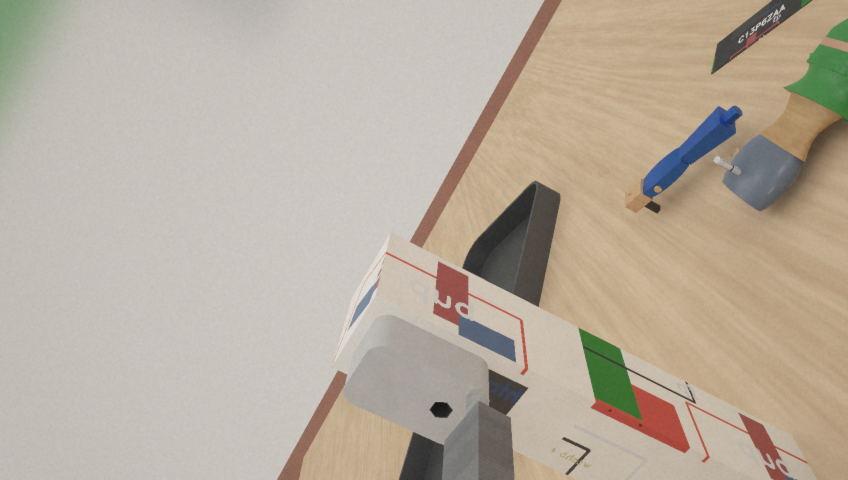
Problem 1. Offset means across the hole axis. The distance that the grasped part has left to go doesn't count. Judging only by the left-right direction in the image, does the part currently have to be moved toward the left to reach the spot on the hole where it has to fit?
Yes

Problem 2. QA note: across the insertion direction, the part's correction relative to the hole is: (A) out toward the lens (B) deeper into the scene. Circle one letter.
B

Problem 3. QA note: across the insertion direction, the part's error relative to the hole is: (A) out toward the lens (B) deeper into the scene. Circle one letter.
A

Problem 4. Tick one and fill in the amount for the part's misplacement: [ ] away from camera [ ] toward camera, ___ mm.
Toward camera, 7.8 mm
